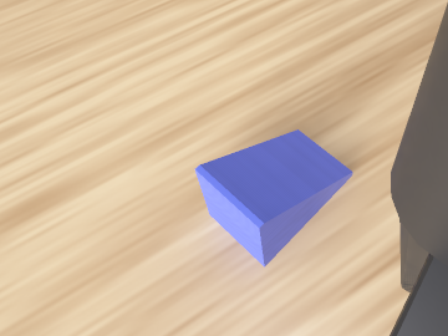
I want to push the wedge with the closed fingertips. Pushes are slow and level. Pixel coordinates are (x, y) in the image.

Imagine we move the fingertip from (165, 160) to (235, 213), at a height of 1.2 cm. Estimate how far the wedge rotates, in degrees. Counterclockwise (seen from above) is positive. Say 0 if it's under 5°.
30
